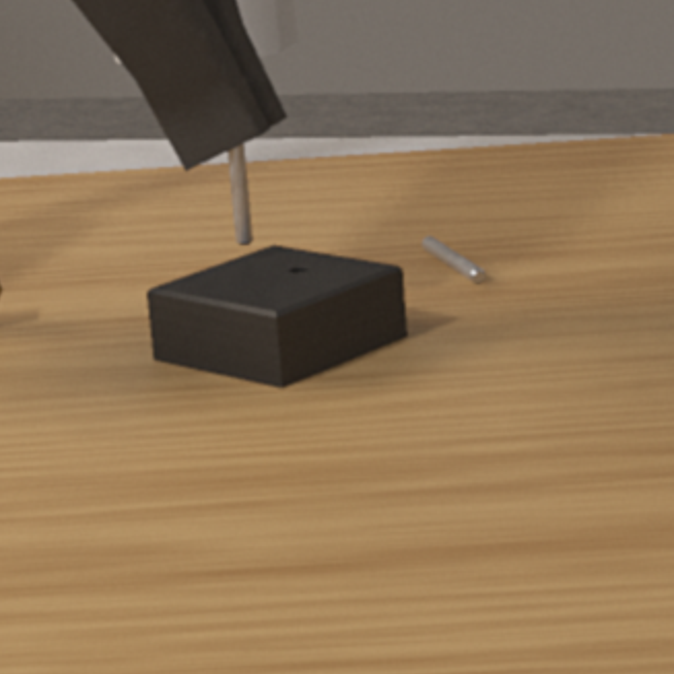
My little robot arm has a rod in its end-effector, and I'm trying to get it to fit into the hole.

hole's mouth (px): (298, 269)
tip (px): (244, 244)
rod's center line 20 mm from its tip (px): (237, 161)
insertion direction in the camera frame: [0.07, 0.94, 0.33]
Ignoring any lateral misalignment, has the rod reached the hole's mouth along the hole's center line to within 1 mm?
no
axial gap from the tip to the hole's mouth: 4 mm
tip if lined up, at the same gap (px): (297, 252)
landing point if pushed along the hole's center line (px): (246, 260)
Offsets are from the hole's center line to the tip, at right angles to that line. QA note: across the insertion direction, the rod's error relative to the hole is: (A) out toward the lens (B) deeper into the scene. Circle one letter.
B
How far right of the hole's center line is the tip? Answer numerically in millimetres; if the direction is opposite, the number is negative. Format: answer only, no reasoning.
-12
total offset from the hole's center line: 17 mm
